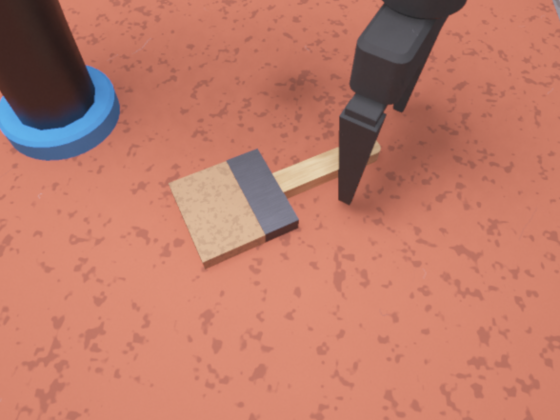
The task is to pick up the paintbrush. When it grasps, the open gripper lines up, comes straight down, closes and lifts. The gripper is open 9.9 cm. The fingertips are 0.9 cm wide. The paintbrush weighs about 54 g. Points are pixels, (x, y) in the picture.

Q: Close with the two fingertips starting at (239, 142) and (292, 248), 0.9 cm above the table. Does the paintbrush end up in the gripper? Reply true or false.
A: true
